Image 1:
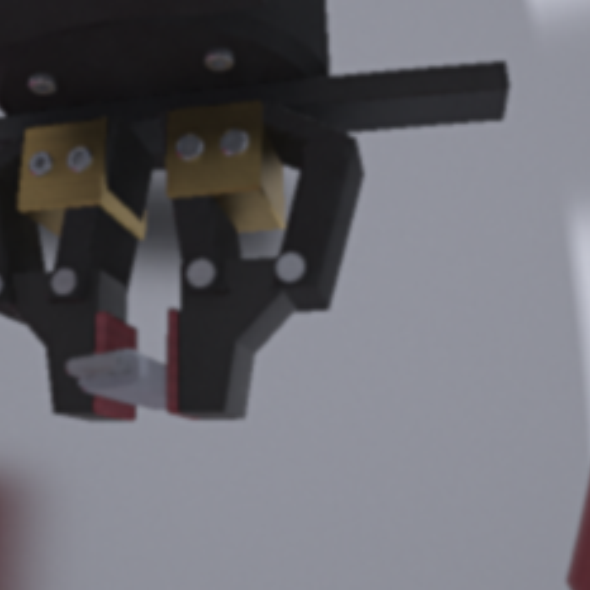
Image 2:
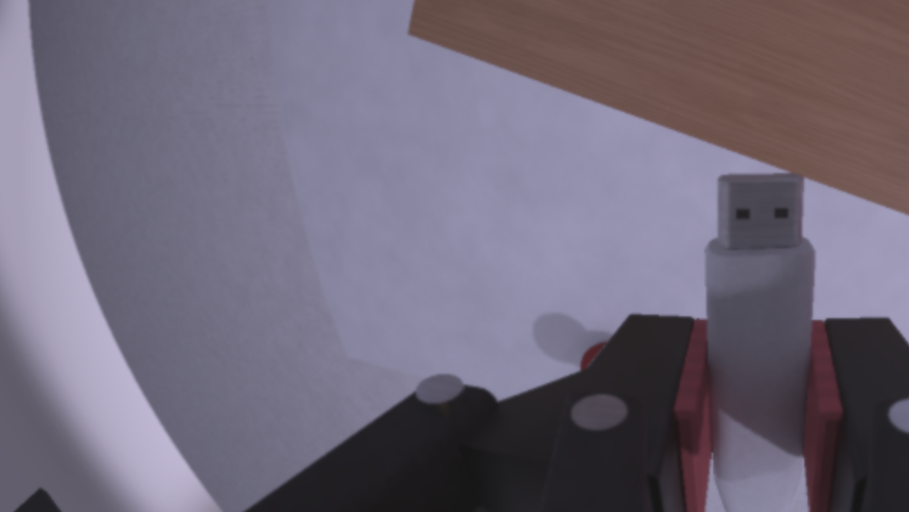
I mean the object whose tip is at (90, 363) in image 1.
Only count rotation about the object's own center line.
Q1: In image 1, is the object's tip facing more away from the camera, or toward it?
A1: toward

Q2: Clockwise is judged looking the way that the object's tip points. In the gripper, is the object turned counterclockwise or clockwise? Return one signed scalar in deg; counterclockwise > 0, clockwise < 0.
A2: -7

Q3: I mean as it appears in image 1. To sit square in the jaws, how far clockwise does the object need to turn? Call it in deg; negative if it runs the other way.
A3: 7
